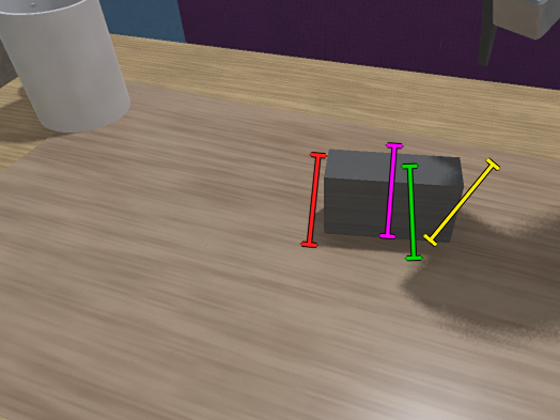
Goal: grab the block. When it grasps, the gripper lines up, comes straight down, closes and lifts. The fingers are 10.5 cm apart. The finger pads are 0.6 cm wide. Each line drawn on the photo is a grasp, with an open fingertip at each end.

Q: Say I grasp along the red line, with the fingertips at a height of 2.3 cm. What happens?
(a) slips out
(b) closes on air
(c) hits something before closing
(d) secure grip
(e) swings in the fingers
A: b
